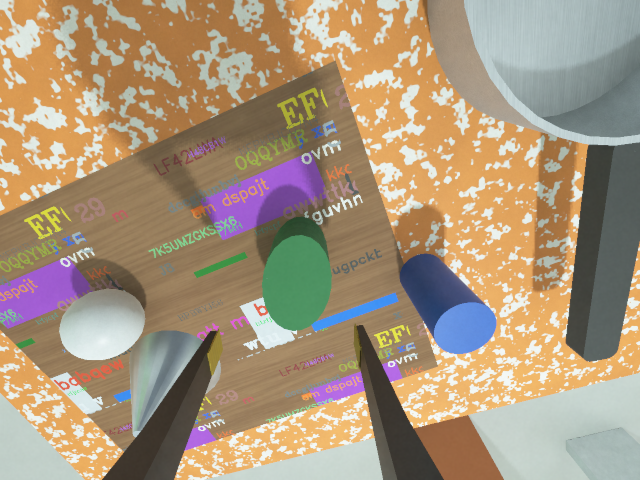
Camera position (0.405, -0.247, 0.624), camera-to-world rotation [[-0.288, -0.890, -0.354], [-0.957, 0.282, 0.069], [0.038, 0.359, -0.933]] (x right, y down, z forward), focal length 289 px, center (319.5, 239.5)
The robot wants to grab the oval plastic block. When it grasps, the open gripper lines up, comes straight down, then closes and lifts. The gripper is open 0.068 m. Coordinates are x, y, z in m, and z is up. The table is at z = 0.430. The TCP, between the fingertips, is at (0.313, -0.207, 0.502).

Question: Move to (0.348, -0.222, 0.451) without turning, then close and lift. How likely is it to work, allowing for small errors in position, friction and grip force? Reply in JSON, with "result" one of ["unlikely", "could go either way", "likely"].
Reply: {"result": "could go either way"}

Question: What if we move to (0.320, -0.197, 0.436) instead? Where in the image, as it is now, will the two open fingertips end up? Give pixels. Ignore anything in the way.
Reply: (230, 273) and (325, 270)

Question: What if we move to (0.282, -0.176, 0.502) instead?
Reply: (192, 396) and (314, 390)
